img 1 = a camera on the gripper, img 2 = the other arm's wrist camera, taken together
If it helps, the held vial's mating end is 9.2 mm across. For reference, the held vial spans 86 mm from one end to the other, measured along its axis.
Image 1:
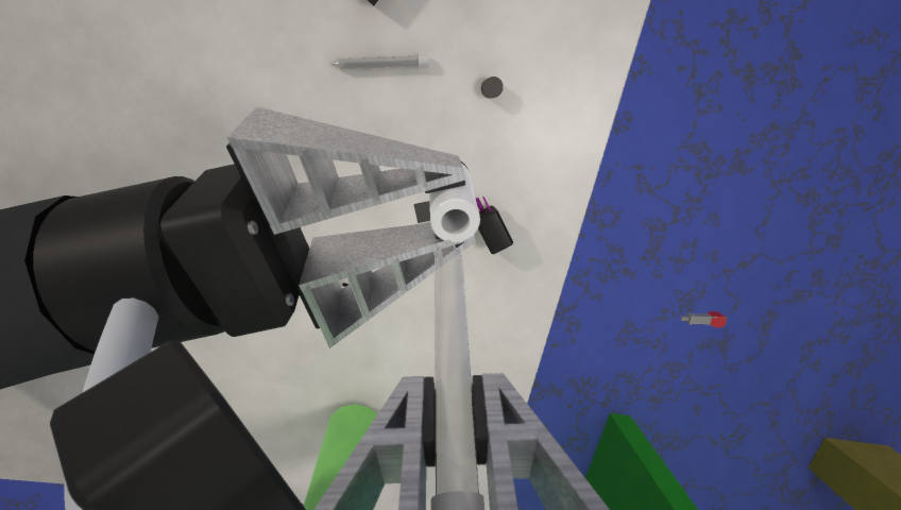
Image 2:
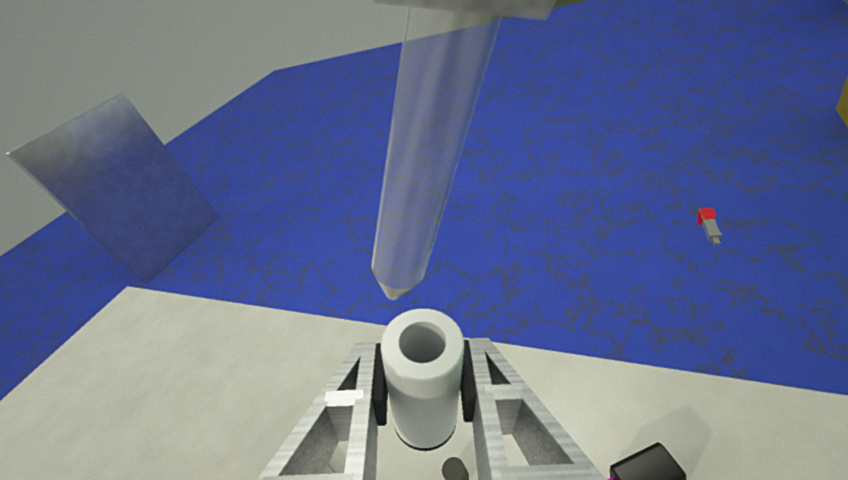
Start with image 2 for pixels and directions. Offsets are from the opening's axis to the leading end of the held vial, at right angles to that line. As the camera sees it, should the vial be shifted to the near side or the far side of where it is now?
the far side
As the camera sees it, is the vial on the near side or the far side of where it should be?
the near side
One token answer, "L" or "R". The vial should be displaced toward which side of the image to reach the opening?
R
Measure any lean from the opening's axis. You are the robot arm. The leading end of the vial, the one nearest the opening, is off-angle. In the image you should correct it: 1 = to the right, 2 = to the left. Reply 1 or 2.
1
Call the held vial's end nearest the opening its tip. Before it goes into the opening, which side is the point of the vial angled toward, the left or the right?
It's angled toward the left.
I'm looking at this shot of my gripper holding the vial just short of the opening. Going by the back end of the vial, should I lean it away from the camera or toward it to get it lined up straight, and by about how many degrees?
Away from the camera, 4°
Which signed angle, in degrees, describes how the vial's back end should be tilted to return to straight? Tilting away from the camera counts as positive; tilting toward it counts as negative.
+4°
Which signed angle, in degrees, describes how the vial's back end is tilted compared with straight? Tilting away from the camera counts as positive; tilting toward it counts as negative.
-4°
